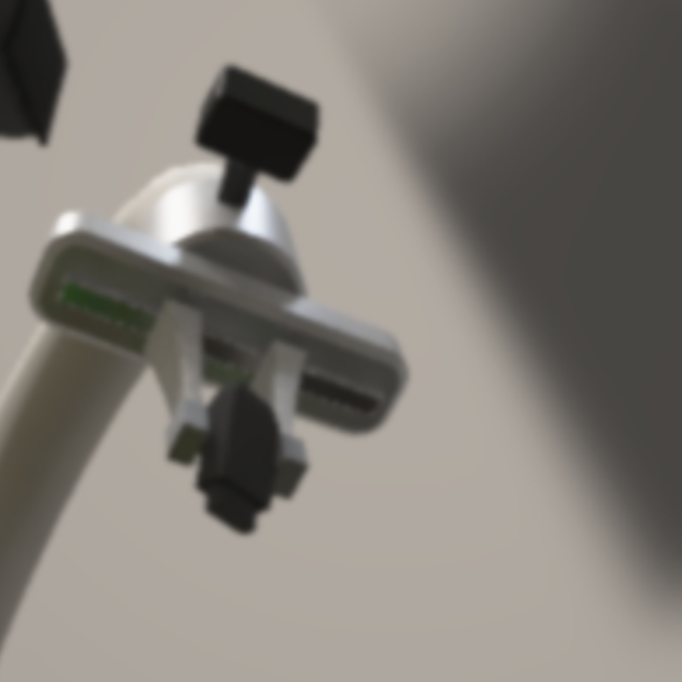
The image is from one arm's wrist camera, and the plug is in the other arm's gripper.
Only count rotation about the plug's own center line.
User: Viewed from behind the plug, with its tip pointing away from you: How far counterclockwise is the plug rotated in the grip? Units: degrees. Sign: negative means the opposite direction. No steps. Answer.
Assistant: 26

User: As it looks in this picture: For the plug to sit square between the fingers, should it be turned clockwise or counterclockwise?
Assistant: Counterclockwise
